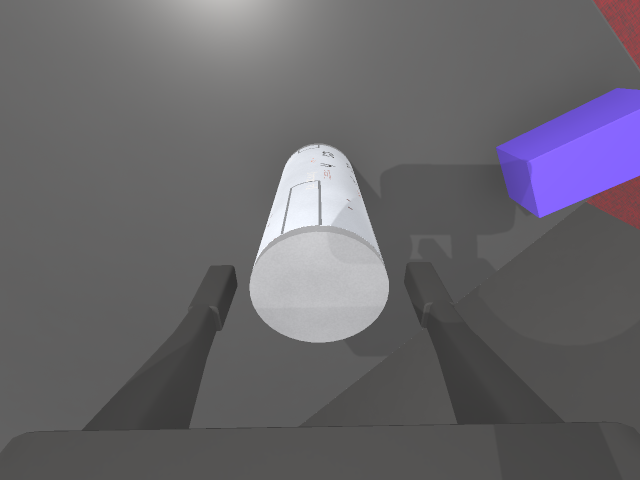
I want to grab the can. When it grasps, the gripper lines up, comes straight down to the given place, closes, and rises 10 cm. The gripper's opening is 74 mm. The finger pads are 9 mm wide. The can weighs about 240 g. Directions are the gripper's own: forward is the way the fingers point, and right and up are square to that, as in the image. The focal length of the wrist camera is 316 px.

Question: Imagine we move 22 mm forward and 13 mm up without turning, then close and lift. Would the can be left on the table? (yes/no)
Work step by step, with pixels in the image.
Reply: Open fingertips: [242, 227] and [396, 225]
Their height above the table: 94 mm
Way in: clear.
The fingers overlap it by 40 mm from their tips.
Width at the pads: 52 mm
Once gripped, the pads press on it about 5° from head-on.
Weight: about 240 g
Center of mass: [318, 217], 8 mm horizontally from the middle of where it's gripped
The pads can hold that.
Answer: no
